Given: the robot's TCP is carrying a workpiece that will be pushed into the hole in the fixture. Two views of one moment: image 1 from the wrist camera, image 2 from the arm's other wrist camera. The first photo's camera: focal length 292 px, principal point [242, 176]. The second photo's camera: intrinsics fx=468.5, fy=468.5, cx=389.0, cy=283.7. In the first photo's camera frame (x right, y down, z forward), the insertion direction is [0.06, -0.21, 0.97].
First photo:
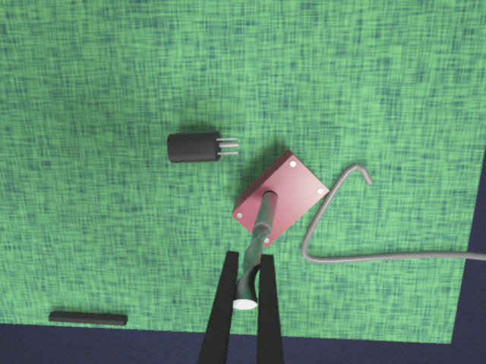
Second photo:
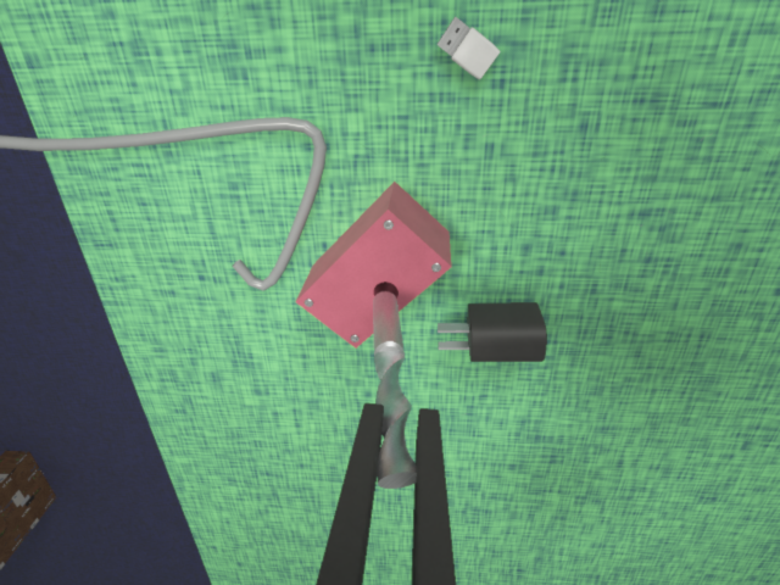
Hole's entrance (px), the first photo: [269, 197]
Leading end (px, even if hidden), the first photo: [270, 198]
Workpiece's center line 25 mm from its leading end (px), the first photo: [266, 211]
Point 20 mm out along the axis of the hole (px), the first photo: [270, 204]
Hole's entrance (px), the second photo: [385, 292]
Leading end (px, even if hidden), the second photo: [384, 301]
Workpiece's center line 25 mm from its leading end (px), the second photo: [386, 324]
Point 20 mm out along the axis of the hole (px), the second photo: [382, 313]
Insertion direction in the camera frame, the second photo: [0.08, -0.50, 0.86]
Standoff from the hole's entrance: 6.9 mm
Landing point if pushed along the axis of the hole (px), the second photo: [386, 294]
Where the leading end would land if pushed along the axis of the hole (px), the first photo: [269, 196]
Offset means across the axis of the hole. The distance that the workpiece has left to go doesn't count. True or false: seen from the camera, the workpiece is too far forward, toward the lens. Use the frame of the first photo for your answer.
True
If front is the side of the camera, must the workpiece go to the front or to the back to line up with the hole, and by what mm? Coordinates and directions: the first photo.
To the back, 1.3 mm.
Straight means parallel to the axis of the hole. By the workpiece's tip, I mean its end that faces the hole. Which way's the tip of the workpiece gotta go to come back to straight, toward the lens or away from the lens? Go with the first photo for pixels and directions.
Away
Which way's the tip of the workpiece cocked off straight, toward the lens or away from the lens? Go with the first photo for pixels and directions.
Toward
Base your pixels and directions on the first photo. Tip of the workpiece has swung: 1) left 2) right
2
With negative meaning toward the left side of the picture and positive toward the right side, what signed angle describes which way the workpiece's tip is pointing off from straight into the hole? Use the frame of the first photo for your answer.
+8°
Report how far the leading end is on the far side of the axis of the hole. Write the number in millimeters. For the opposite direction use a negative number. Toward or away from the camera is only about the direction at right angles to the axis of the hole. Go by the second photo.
1.3
